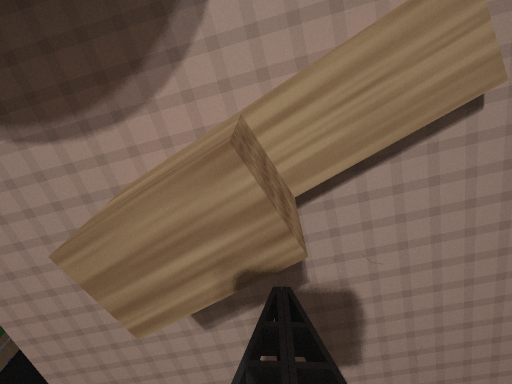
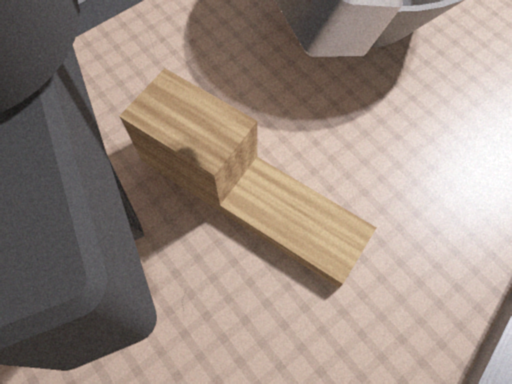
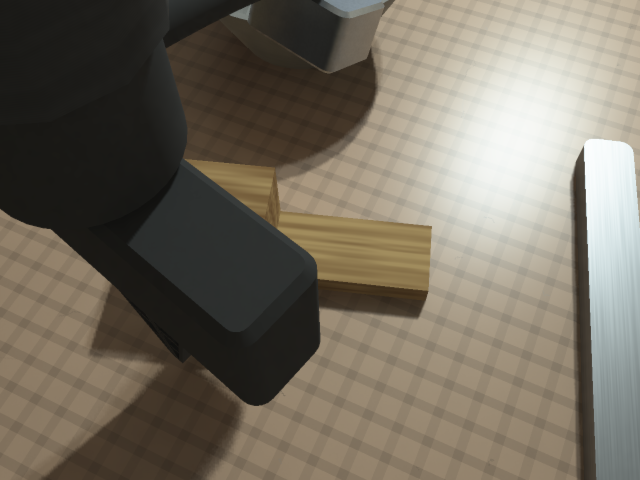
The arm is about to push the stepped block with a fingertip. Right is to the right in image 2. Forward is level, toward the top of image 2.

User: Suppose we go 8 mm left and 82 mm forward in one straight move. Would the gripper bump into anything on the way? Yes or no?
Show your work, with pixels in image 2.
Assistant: Path of the gripper's tip: (129, 235) to (132, 103)
Height above the table: 10 mm to 10 mm
After 32 mm, a finger hits the stepped block at (107, 89).
Answer: Yes
